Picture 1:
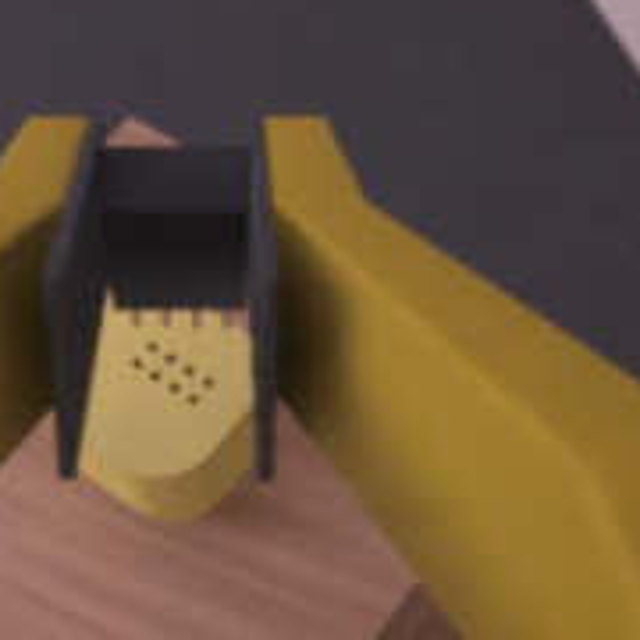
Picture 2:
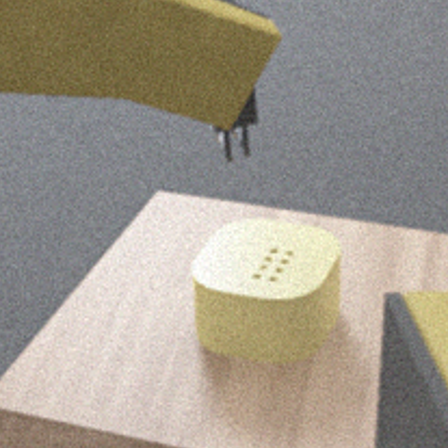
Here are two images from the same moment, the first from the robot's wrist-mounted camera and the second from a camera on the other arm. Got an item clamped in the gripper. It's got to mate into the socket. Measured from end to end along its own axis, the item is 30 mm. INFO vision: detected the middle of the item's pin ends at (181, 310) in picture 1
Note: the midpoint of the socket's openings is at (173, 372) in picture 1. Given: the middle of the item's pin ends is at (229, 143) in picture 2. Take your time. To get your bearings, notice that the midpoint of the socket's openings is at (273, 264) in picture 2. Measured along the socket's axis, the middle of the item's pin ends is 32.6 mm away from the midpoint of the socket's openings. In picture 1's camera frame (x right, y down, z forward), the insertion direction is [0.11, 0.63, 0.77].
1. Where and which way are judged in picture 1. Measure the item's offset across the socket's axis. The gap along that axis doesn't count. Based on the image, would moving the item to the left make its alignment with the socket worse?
No
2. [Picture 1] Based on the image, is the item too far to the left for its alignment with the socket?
No
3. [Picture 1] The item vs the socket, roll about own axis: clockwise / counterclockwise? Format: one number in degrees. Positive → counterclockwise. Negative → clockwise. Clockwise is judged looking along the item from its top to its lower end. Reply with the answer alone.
38
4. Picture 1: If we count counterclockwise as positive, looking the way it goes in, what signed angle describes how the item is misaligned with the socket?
38°
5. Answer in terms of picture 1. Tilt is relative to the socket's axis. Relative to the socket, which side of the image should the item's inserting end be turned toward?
Right
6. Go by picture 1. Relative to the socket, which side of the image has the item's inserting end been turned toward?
Left
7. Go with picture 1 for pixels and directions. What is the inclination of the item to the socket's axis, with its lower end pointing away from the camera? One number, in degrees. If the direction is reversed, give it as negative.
7
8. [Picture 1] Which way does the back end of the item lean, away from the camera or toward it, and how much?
Toward the camera, 7 degrees.
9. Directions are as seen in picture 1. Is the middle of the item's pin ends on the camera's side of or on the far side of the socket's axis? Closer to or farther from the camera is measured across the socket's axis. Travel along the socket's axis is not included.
camera's side
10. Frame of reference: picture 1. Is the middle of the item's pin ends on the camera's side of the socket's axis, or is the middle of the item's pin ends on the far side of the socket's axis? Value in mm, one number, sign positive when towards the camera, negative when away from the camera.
11.3
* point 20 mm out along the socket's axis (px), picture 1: (152, 298)
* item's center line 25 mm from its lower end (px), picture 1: (176, 201)
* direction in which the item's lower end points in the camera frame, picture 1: [0.00, 0.55, 0.83]
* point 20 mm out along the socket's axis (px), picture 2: (271, 179)
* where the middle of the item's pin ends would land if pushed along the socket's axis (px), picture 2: (234, 287)
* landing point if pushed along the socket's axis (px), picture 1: (212, 433)
